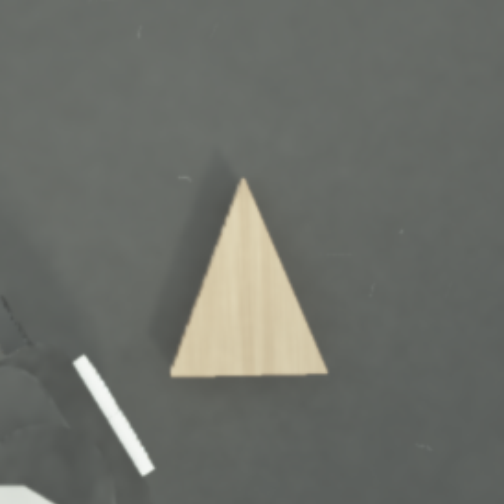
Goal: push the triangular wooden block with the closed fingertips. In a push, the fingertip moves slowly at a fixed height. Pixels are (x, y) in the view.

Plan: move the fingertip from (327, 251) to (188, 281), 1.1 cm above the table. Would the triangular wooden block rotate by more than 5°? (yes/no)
yes

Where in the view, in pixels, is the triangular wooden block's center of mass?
(244, 305)
